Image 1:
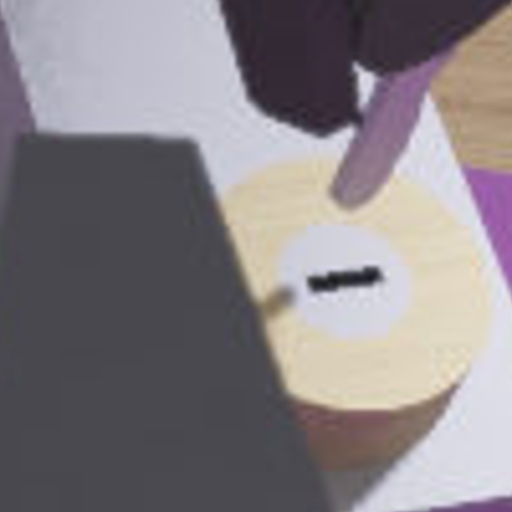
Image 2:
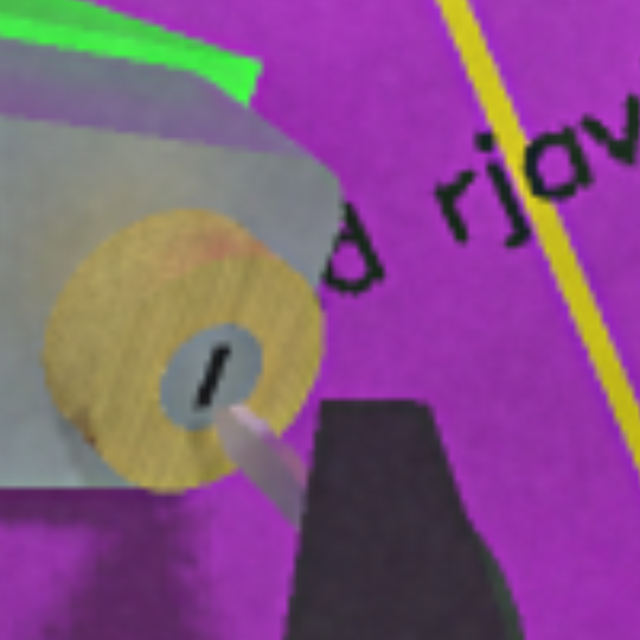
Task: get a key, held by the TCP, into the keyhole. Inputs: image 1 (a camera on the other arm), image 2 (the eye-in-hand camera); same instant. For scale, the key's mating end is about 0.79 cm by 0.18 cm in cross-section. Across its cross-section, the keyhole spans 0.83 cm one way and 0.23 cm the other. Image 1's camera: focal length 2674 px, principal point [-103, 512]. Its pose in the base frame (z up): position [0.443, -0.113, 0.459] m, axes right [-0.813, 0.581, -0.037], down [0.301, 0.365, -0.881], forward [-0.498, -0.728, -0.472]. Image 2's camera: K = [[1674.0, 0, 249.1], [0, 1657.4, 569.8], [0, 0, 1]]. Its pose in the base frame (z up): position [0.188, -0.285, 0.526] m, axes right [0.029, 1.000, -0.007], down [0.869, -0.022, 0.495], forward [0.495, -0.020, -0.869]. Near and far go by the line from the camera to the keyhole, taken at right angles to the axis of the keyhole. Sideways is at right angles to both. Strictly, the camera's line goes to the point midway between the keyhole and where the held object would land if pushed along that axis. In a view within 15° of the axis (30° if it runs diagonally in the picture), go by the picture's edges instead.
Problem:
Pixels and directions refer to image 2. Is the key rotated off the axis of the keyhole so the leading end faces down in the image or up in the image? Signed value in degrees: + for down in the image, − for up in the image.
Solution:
0.0
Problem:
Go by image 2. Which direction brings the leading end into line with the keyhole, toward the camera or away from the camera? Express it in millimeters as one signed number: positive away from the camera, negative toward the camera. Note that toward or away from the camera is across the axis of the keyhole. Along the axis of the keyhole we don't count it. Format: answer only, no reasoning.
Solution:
3.3
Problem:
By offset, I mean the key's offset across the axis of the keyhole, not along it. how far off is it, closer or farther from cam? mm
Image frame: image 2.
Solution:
closer, 3.3 mm
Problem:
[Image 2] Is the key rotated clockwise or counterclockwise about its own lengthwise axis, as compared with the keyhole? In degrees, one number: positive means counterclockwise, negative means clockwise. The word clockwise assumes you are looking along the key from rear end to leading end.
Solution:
21.0
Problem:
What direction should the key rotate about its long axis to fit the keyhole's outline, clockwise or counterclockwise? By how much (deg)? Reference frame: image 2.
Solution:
clockwise, 21.0 deg
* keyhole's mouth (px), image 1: [345, 280]
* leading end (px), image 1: [354, 201]
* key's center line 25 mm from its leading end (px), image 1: [426, 44]
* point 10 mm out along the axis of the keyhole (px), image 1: [371, 224]
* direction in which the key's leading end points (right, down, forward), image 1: [-0.11, 0.47, 0.87]
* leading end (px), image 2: [221, 413]
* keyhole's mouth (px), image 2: [211, 377]
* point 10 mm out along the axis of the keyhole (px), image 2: [258, 422]
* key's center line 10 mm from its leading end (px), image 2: [270, 461]
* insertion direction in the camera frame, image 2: [-0.53, -0.57, 0.63]
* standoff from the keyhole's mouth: 8.2 mm
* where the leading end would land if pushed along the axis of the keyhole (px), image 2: [183, 376]
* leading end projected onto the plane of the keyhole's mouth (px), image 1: [333, 247]
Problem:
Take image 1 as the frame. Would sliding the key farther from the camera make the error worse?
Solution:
Yes
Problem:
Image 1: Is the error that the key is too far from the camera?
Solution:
Yes
